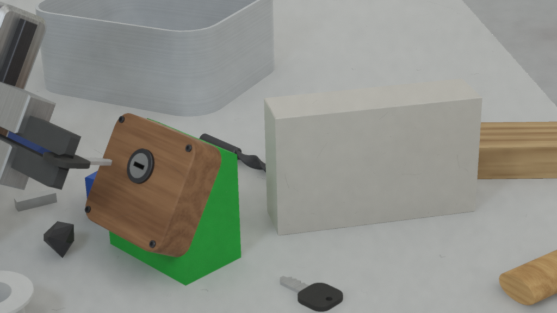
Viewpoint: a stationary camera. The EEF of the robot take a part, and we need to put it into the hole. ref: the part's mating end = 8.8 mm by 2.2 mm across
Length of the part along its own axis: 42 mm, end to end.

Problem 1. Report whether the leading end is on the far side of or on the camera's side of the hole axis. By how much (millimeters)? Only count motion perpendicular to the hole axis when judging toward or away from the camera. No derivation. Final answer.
4.3 mm to the far side
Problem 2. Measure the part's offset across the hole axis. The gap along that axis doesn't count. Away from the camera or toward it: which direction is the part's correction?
Toward the camera.
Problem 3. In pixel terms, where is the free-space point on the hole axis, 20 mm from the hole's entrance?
(113, 158)
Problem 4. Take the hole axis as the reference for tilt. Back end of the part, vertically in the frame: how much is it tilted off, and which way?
11°, down
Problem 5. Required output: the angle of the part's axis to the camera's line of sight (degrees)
51
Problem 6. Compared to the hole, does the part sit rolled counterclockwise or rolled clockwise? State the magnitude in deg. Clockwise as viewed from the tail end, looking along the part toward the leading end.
0°
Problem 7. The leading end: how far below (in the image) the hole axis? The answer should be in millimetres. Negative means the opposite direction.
+2.3
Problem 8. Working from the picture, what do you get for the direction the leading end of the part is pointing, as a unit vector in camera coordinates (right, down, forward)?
[0.67, 0.03, 0.74]
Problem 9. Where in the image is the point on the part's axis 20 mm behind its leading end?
(82, 160)
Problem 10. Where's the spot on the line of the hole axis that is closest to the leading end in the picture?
(116, 159)
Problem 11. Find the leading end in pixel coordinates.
(110, 161)
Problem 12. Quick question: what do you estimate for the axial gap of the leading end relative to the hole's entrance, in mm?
17.9
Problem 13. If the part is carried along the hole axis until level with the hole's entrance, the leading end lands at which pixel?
(133, 168)
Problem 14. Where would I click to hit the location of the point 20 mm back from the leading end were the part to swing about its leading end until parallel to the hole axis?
(84, 154)
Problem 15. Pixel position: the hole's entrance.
(138, 165)
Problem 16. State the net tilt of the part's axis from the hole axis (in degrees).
11
